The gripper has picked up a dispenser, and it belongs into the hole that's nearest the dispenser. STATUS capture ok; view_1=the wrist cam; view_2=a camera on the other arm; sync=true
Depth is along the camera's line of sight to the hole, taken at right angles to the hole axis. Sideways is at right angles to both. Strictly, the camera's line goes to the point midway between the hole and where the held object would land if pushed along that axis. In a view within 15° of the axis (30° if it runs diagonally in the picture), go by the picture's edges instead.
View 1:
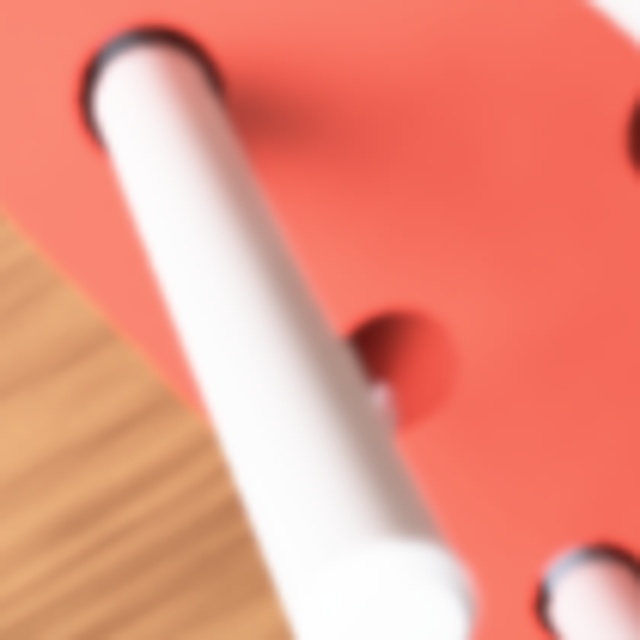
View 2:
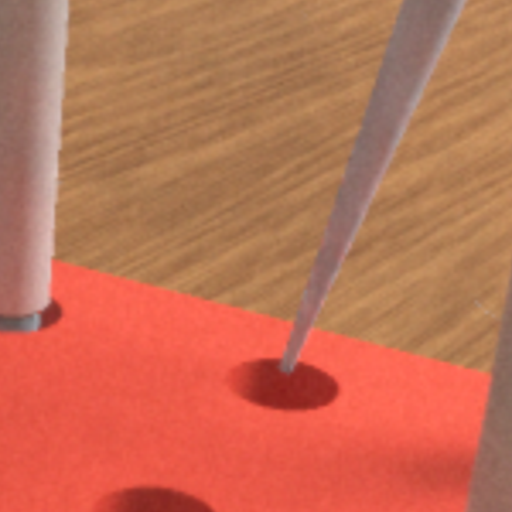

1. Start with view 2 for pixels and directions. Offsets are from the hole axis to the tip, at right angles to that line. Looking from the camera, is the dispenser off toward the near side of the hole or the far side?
Far side

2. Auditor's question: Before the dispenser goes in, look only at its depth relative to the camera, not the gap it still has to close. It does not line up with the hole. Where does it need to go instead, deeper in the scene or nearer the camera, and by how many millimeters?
Nearer the camera, 1.4 mm

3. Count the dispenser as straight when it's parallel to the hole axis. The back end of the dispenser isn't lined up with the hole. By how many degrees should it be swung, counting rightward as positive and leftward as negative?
-13°

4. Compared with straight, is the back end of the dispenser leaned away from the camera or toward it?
Away from the camera

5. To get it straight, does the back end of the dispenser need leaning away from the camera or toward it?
Toward the camera
